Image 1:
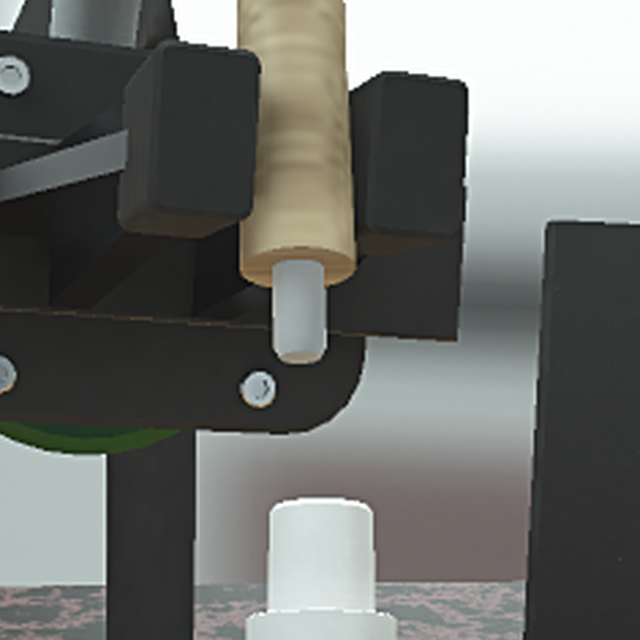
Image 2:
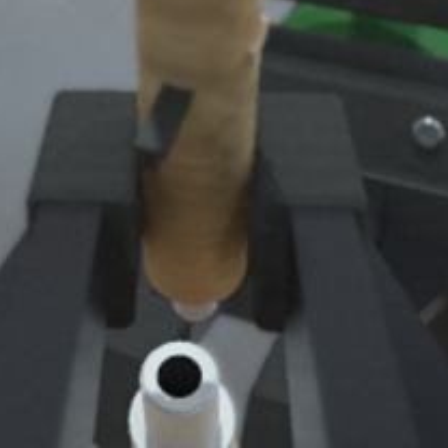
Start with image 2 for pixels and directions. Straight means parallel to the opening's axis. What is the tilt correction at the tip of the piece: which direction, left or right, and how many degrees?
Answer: Right, 2°

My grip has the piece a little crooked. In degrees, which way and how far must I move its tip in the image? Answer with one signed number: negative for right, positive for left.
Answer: -2°

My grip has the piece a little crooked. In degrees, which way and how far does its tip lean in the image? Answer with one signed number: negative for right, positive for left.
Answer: 2°

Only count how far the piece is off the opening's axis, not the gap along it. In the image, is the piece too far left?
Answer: No
